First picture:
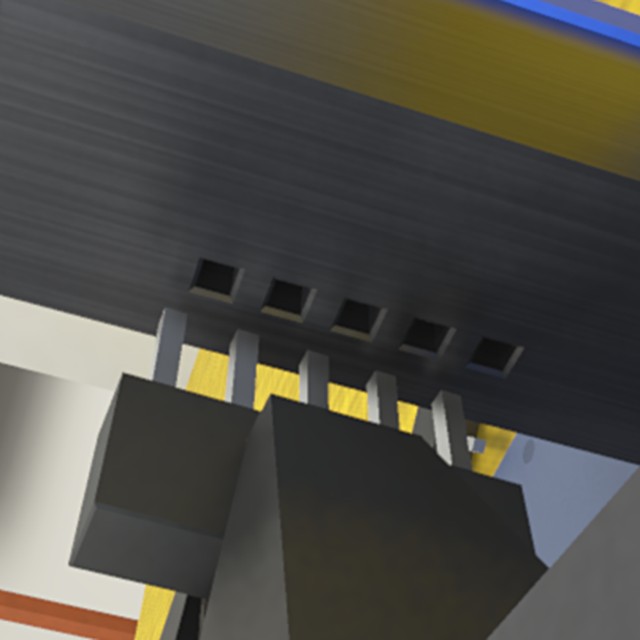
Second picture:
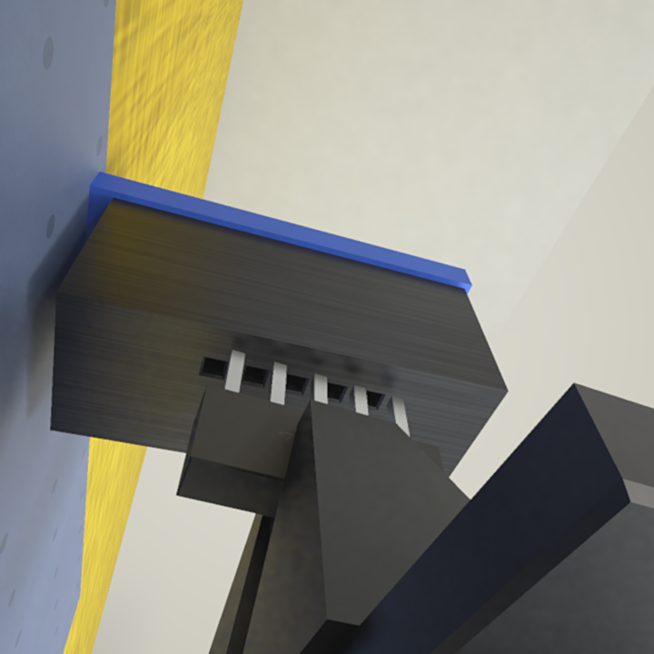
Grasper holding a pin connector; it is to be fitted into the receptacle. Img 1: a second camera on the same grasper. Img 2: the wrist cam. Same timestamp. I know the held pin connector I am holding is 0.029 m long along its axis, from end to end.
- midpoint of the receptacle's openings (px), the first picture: [358, 319]
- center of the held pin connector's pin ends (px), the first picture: [314, 360]
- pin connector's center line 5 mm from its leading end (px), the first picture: [313, 393]
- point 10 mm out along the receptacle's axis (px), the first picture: [358, 383]
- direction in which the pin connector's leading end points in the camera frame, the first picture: [0.01, -0.61, 0.79]
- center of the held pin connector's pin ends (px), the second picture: [318, 379]
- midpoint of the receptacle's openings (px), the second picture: [294, 384]
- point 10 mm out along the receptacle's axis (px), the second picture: [294, 422]
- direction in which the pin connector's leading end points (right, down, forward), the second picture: [-0.01, -0.59, 0.81]
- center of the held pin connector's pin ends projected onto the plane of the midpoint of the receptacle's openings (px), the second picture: [318, 370]
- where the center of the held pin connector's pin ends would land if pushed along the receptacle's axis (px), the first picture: [314, 344]
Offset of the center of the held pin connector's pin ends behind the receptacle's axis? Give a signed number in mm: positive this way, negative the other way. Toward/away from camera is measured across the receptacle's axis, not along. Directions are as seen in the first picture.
3.6
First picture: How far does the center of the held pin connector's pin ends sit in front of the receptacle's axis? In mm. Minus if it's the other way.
-3.6
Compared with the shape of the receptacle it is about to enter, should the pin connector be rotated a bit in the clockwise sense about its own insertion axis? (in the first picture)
No
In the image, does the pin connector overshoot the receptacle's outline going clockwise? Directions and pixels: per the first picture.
Yes.
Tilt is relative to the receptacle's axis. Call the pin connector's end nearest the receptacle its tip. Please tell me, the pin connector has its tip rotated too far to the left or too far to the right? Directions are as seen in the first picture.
Too far to the left.
